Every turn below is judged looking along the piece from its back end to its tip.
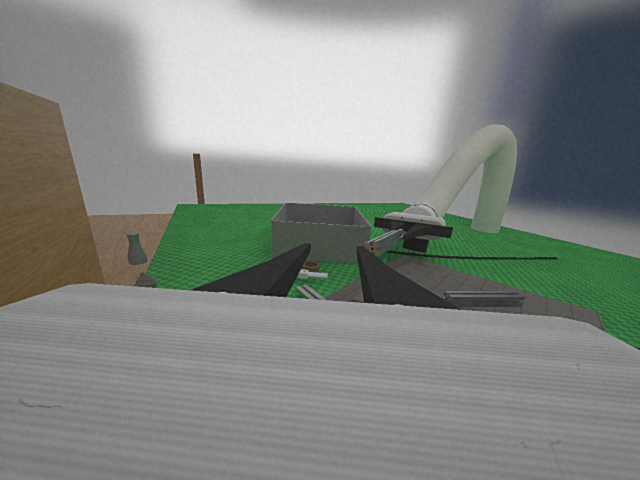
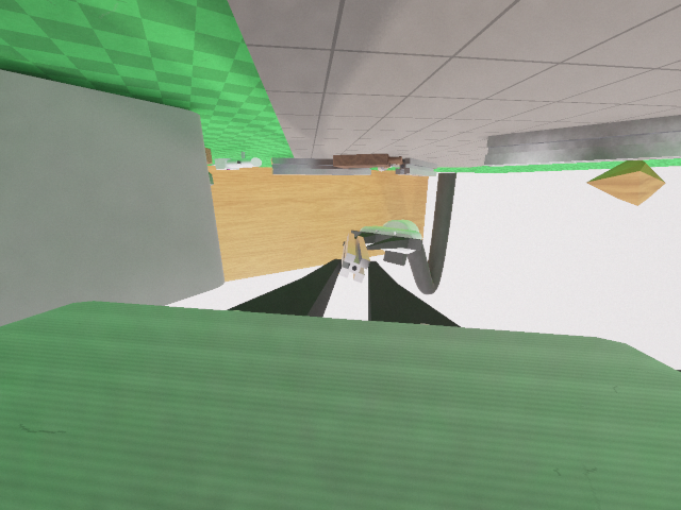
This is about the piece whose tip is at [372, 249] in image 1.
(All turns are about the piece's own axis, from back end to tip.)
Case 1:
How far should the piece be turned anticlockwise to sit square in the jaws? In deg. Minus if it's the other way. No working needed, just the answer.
18
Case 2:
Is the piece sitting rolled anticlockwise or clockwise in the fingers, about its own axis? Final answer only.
clockwise
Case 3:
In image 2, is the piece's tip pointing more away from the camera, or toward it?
away
